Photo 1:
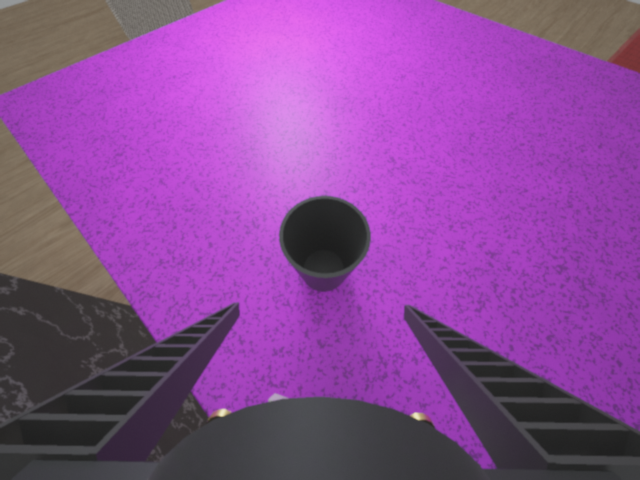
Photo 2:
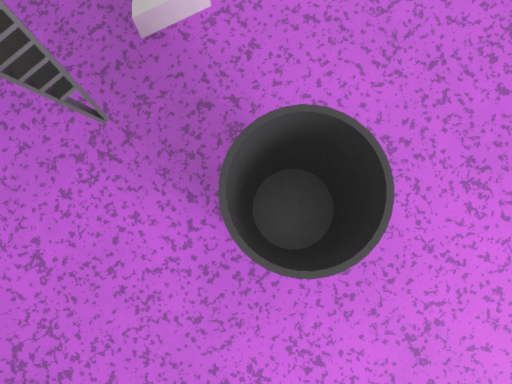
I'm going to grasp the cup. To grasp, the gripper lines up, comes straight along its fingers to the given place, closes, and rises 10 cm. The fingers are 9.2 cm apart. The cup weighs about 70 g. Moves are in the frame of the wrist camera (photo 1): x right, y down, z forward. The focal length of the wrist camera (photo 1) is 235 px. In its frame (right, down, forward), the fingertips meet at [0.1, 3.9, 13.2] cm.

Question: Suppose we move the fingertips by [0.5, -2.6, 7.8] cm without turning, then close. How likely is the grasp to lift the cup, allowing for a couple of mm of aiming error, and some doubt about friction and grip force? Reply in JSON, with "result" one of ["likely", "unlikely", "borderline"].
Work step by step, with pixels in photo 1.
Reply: Open fingertips: [274, 254] and [377, 255]
Their height above the table: 8.1 cm
Way in: clear.
The fingers overlap it by 2.2 cm from their tips.
Width at the pads: 7.0 cm
Once gripped, the pads press on it about 20° from head-on.
Weight: about 70 g
Center of mass: [324, 255]
The pads can hold that.
Answer: {"result": "likely"}

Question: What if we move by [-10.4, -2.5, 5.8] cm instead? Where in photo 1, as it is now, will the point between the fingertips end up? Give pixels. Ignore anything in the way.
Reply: [191, 257]

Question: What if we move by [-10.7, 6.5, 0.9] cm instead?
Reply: [143, 414]

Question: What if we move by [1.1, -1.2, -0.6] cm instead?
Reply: [342, 291]

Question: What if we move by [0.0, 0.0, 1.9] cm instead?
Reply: [321, 301]

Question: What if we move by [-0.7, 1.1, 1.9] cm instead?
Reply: [311, 318]

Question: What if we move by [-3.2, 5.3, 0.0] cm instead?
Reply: [264, 405]

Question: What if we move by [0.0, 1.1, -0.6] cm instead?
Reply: [321, 333]

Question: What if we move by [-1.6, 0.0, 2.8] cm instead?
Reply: [298, 297]
